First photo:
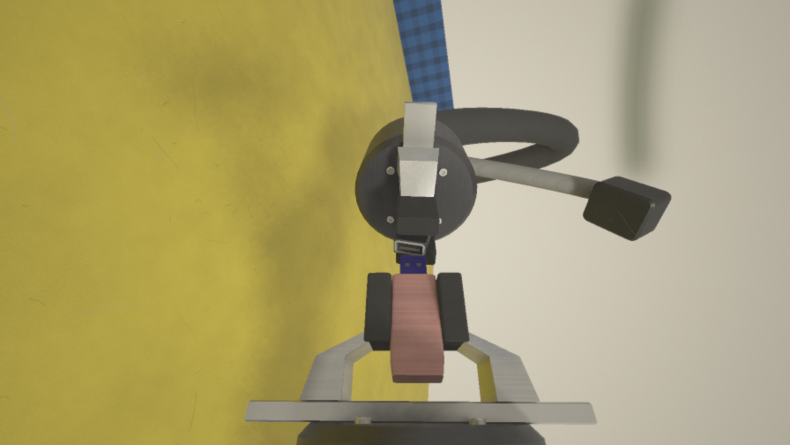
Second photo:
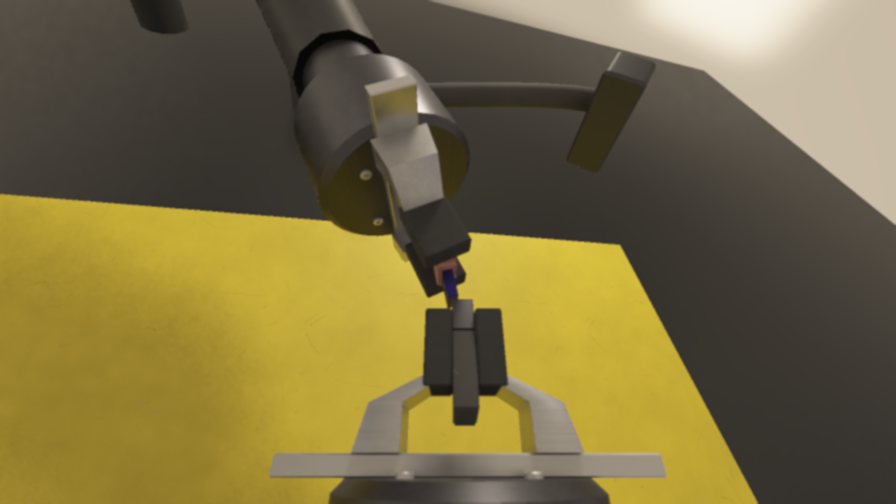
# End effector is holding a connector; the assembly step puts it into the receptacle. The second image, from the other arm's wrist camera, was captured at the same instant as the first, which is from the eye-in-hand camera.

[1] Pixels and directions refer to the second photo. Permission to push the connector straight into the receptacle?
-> No. Swing the connector's tail end 11° to the right and 14° away from the viewer, pivoting on its tip. Move the connector 3.5 mm to the right and 2.3 mm away from the viewer. Then push it straight in.
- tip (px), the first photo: (412, 258)
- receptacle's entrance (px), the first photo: (409, 248)
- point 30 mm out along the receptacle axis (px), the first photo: (393, 293)
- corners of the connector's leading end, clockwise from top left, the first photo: (399, 254), (425, 255), (425, 261), (399, 261)
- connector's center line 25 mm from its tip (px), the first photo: (414, 305)
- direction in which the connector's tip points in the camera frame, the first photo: [0.01, -0.68, 0.73]
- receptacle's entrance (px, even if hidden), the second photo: (461, 310)
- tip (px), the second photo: (452, 302)
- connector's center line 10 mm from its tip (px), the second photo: (447, 280)
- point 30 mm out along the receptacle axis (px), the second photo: (460, 255)
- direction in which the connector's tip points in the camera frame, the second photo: [0.20, 0.84, -0.50]
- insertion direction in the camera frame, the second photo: [0.00, 0.72, -0.70]
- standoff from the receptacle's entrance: 2.3 mm
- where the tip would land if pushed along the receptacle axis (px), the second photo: (452, 307)
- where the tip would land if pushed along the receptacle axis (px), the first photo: (413, 255)
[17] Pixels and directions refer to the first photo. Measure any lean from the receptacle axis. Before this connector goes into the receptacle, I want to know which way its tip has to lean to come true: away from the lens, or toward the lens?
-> Away from the lens
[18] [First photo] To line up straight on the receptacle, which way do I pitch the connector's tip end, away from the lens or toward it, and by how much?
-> Away from the lens, 9°
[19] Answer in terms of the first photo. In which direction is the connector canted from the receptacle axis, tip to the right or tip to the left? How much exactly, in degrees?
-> 16° left
